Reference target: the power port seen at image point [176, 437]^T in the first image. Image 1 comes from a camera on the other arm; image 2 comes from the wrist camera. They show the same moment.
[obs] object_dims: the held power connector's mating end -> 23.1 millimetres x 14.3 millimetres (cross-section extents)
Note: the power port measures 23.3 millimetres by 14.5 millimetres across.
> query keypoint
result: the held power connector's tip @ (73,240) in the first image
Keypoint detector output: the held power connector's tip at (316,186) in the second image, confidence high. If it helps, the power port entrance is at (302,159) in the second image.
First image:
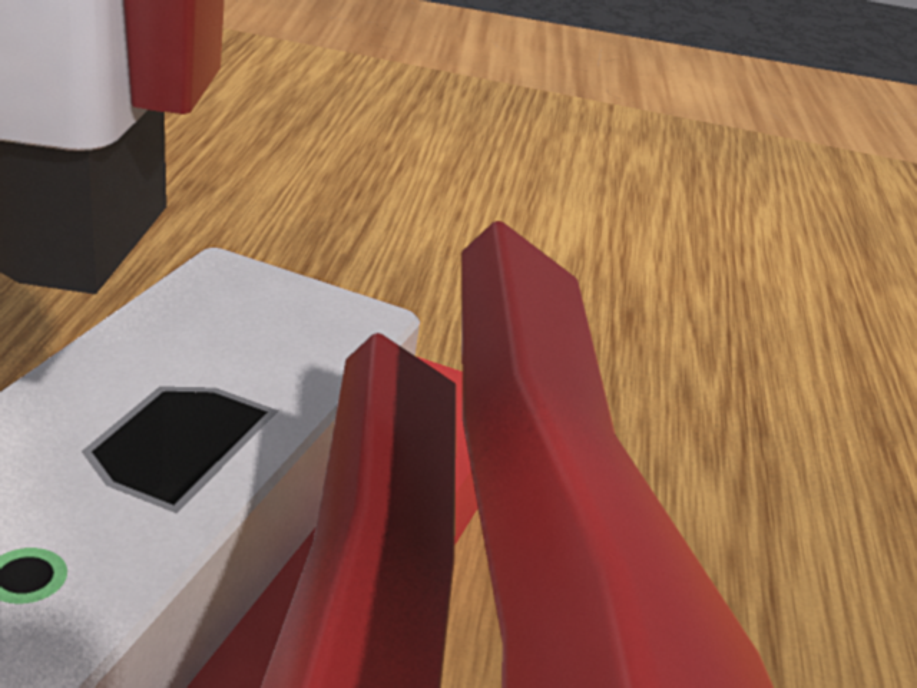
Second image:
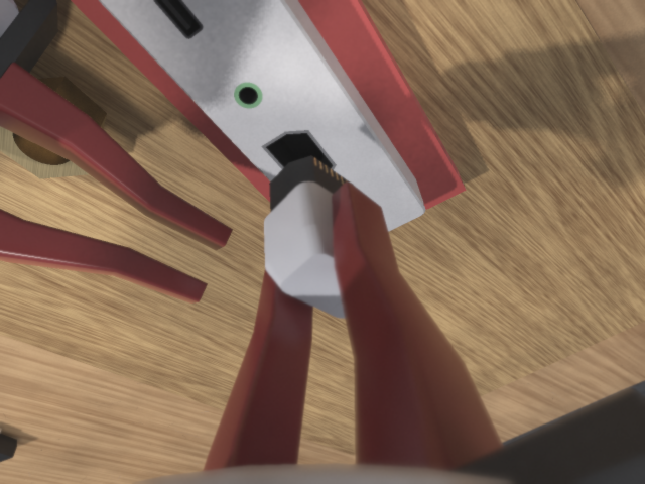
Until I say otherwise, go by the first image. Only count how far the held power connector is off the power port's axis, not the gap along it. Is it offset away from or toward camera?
Toward

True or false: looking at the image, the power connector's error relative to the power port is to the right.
False

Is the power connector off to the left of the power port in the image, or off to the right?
It's off to the left.

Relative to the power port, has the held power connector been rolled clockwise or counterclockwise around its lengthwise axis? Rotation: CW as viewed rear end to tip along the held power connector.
Counterclockwise

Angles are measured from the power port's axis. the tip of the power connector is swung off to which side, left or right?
right

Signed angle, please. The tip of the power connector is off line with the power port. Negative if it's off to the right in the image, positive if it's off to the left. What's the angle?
-2°

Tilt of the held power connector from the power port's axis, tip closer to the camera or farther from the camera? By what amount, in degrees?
Closer, 1°

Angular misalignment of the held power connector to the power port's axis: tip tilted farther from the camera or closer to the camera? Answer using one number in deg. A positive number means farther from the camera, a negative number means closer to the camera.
-1
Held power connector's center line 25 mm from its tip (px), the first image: (58,22)
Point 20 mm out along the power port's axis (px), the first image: (179,307)
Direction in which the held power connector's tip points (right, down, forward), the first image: [-0.11, 0.86, 0.51]
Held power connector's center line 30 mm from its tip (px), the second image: (328,260)
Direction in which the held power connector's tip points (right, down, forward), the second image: [-0.10, -0.69, 0.72]
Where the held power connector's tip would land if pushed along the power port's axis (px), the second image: (311,130)
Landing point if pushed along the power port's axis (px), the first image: (79,447)

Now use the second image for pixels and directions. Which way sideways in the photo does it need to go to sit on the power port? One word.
left
